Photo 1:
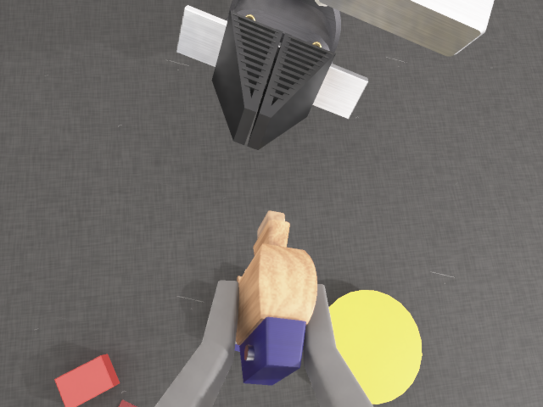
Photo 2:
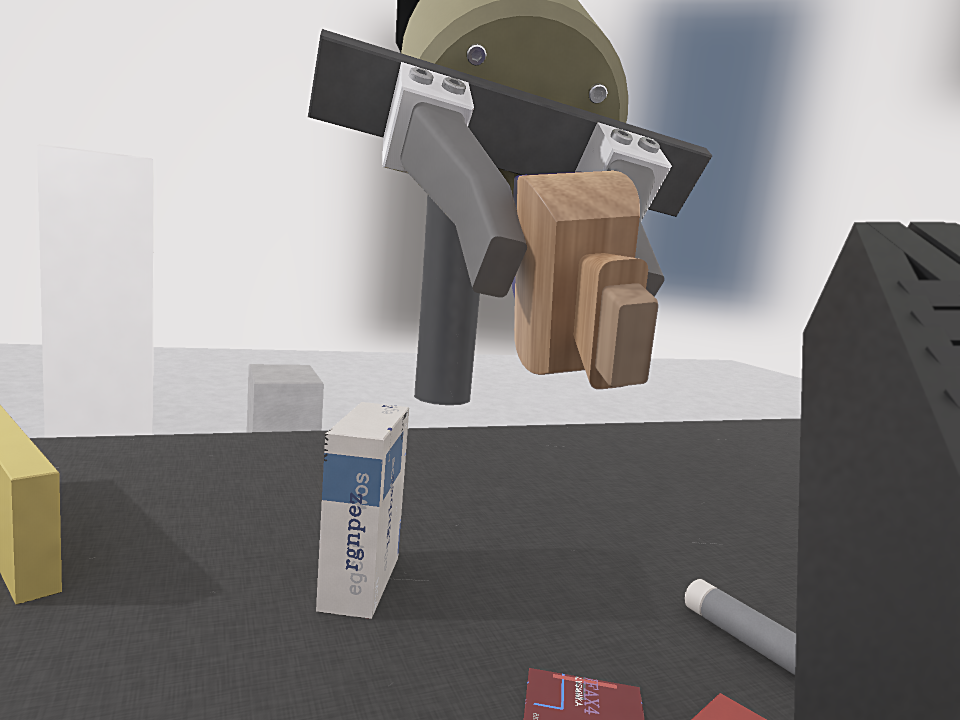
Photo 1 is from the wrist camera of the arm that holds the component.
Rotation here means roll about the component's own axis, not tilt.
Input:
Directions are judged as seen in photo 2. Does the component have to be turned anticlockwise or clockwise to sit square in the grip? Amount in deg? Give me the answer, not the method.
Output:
Clockwise, 17°
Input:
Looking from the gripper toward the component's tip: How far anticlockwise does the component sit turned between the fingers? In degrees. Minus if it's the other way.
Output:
-17
